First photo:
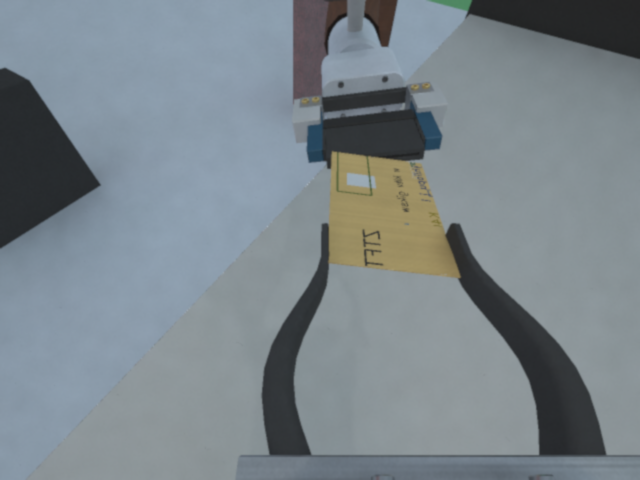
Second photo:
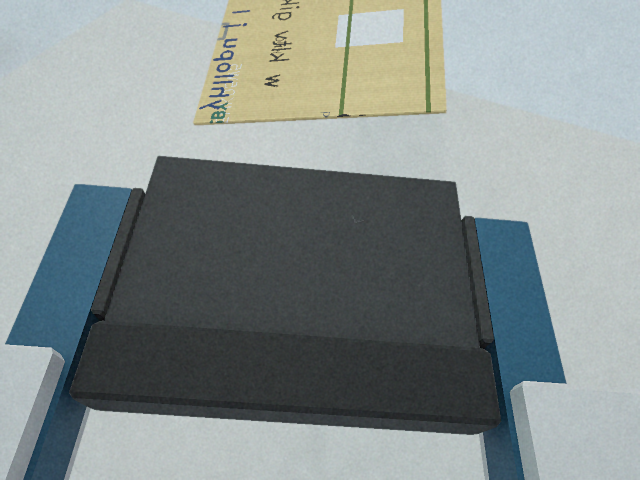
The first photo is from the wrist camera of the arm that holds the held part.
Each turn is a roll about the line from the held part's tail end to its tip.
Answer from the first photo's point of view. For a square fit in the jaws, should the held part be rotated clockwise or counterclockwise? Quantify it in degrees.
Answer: Counterclockwise, 6.7°
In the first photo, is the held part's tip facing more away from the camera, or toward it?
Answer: Away
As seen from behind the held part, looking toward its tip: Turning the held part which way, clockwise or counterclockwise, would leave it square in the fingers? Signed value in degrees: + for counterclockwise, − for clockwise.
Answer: 6.7
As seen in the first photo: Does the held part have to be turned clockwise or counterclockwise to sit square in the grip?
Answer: Counterclockwise
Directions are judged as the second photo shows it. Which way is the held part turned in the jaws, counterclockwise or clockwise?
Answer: Counterclockwise
